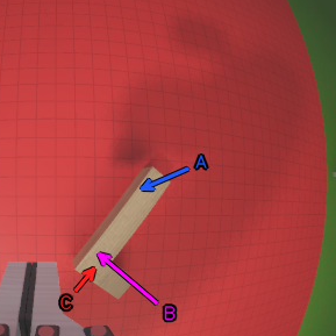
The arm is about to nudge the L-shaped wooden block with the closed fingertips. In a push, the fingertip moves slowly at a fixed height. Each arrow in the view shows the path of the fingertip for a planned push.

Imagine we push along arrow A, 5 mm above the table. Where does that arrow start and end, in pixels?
From (187, 169) to (142, 188)

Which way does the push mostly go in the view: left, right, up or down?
left

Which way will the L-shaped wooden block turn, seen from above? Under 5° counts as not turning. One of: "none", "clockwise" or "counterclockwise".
counterclockwise
